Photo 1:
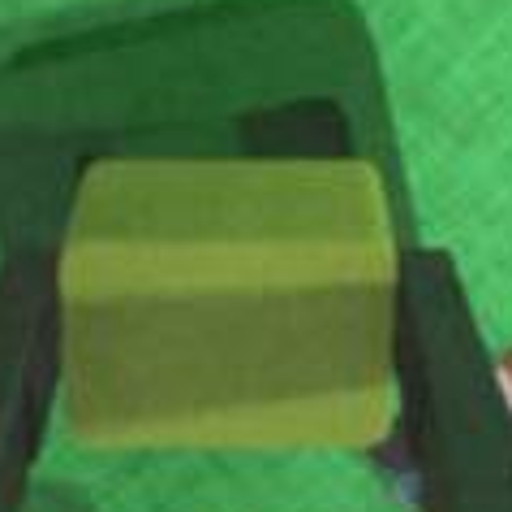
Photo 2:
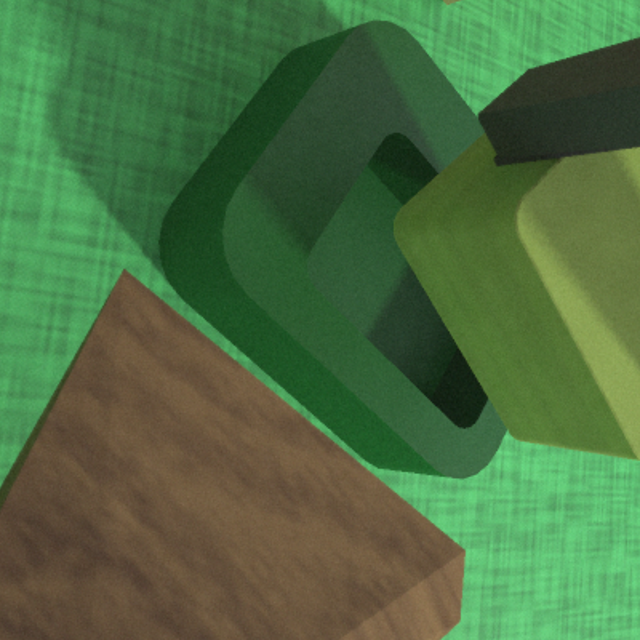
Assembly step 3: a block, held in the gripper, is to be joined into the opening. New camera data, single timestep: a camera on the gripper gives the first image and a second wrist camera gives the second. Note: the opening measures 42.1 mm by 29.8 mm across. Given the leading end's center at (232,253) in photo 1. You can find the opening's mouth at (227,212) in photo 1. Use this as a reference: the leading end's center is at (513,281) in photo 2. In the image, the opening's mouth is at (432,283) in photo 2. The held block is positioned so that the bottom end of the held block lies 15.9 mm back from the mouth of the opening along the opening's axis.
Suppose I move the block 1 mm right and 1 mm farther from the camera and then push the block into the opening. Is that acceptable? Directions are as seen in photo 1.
No. That move goes the wrong way. Swing the block's rear end 4° closer to the camera, pivoting on its leading end. Twist it 13° counterclockwise, as seen from its rear end. Move the block 1 mm left and 1 mm farther from the camera. Then guide it straight in.
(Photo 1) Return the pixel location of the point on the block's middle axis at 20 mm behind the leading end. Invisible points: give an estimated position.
(228,333)
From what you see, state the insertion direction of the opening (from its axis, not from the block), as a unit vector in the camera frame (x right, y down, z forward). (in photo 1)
[0.00, -0.20, 0.98]
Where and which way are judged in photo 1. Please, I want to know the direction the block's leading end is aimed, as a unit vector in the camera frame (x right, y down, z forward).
[0.00, -0.27, 0.96]
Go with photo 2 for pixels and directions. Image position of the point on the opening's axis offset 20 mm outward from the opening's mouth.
(528,276)
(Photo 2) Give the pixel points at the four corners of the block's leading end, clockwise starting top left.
(383,222), (507,110), (618,328), (519,451)
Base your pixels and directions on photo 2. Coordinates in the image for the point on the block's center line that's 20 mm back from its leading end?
(620,280)
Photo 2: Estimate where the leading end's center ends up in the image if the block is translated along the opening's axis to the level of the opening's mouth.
(438,286)
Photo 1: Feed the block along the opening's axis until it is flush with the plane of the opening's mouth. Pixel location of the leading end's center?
(234,208)
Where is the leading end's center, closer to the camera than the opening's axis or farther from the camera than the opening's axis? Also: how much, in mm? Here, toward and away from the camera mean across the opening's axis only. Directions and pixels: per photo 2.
farther, 1 mm
